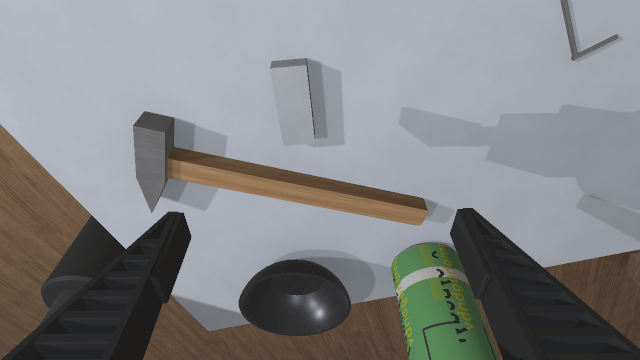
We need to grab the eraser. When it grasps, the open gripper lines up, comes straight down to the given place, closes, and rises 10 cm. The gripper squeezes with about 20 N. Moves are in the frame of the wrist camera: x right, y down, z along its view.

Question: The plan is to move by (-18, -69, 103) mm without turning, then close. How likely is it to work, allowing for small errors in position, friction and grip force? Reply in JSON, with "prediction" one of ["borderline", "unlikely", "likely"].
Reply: {"prediction": "unlikely"}

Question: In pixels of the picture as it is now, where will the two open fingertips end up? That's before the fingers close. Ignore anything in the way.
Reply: (218, 97) and (365, 95)

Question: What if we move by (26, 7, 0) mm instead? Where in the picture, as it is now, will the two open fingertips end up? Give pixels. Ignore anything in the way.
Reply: (262, 243) and (527, 240)

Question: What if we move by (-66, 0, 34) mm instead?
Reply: (68, 215) and (278, 212)

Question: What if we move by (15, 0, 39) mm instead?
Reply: (251, 213) and (454, 211)

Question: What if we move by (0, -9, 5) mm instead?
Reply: (193, 198) and (447, 195)

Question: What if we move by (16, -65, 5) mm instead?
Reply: (236, 45) and (491, 42)

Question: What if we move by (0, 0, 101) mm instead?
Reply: (246, 204) and (394, 203)

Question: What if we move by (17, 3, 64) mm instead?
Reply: (263, 214) and (440, 212)

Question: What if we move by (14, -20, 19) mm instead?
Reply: (238, 169) and (469, 166)
